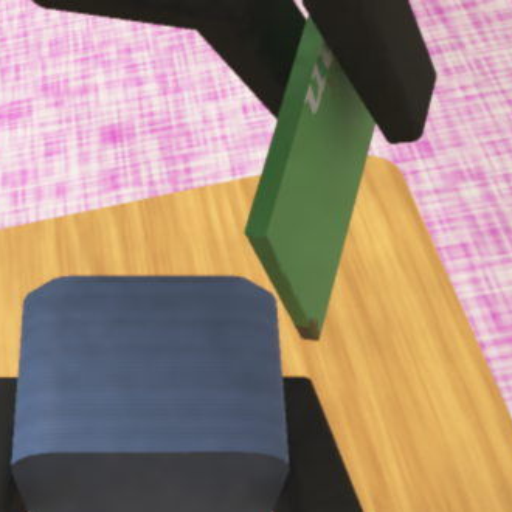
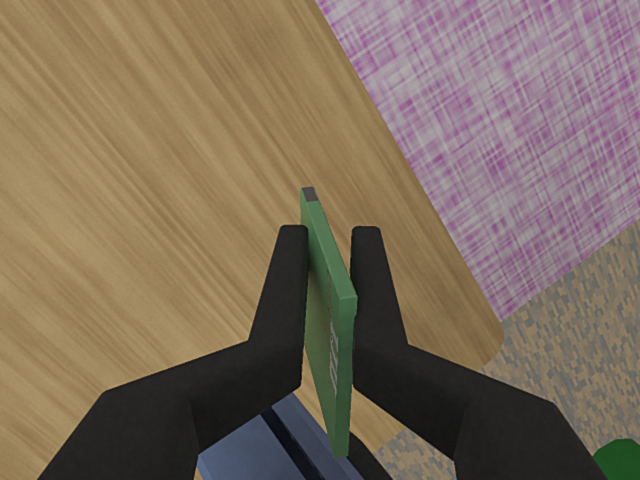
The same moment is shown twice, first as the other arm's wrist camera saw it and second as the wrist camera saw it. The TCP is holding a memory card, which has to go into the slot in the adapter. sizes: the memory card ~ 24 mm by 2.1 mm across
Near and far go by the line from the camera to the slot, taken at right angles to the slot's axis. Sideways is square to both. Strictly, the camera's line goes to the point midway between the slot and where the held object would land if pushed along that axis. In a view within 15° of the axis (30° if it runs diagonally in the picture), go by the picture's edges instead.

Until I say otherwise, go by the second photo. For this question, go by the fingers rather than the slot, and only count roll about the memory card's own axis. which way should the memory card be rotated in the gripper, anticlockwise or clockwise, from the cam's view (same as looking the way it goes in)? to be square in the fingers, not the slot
clockwise

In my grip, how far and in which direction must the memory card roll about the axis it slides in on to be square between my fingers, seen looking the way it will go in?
14° clockwise

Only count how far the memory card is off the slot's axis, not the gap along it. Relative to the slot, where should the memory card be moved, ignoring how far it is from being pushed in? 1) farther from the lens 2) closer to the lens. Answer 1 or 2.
2

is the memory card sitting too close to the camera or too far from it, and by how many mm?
too far from the camera, 0.8 mm

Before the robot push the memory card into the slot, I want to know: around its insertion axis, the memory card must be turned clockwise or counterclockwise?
Counterclockwise

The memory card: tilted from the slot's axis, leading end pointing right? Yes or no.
No

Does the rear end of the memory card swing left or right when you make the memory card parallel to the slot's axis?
Left
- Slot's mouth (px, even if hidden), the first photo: (198, 356)
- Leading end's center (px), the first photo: (285, 294)
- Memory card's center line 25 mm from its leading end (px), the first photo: (343, 84)
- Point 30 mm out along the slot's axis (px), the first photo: (191, 115)
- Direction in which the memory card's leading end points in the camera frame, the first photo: [-0.29, 0.92, -0.27]
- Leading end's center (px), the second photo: (323, 392)
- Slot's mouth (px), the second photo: (294, 450)
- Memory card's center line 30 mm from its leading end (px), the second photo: (325, 246)
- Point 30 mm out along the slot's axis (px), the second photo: (215, 332)
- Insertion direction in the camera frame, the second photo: [0.33, 0.74, 0.58]
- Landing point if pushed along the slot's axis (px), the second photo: (336, 416)
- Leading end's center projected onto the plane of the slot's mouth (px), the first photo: (290, 356)
